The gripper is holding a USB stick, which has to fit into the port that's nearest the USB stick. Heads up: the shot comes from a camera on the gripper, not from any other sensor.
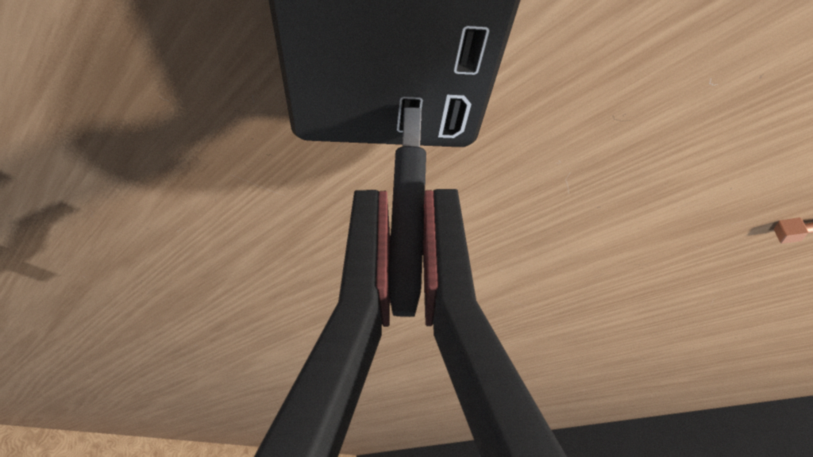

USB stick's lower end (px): (412, 119)
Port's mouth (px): (409, 115)
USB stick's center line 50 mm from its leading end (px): (404, 301)
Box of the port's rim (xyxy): [398, 98, 420, 131]
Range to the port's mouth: 13.5 cm
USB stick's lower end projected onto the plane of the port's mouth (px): (412, 114)

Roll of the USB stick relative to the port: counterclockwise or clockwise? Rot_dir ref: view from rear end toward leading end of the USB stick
Counterclockwise

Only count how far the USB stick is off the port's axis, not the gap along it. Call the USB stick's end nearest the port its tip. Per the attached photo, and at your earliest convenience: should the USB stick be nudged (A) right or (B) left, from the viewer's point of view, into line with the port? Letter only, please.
B

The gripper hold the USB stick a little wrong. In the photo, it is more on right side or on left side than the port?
Right side

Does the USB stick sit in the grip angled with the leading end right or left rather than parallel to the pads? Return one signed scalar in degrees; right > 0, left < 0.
3

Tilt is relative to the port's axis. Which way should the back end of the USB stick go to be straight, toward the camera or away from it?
Toward the camera, by 13°.

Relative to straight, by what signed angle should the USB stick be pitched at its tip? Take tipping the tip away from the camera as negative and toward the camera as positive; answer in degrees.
-13°

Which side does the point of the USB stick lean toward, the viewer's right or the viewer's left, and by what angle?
The viewer's right, 4°
